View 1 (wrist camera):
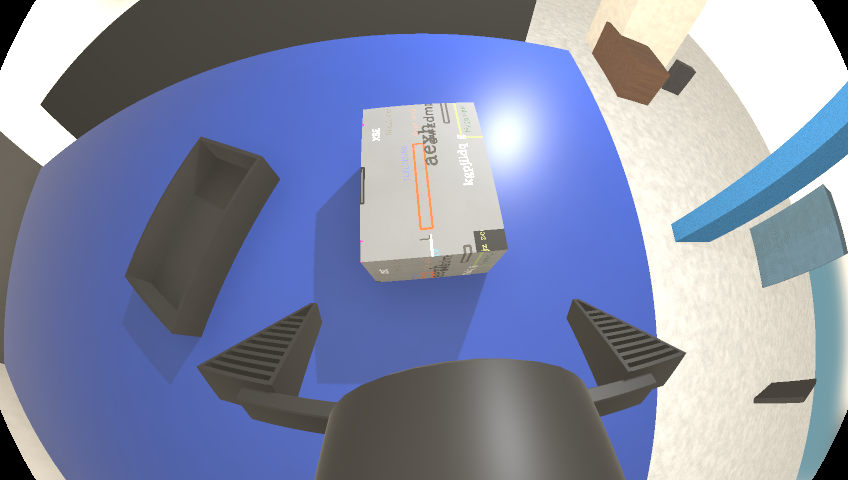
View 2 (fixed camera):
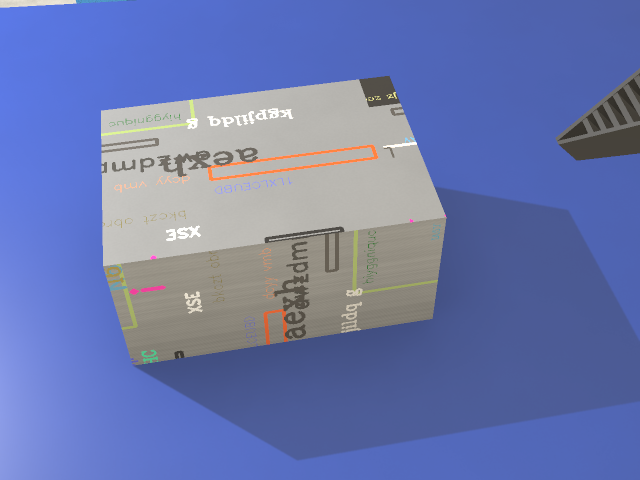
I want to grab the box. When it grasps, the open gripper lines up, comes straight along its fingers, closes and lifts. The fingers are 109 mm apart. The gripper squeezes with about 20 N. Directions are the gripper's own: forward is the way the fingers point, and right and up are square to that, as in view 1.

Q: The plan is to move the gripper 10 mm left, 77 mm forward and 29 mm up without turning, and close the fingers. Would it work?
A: No.

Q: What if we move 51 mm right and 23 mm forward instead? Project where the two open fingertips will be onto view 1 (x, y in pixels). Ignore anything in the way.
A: [438, 284] and [626, 276]

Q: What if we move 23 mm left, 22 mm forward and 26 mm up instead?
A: [280, 236] and [517, 234]

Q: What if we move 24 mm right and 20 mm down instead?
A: [379, 347] and [598, 334]

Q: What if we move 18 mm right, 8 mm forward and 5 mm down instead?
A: [365, 312] and [590, 304]

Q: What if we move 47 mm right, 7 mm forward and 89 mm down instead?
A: [428, 411] and [584, 394]

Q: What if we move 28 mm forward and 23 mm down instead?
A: [342, 313] and [539, 310]

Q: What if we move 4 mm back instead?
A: [317, 318] and [572, 313]

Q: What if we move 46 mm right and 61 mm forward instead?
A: [427, 247] and [589, 246]
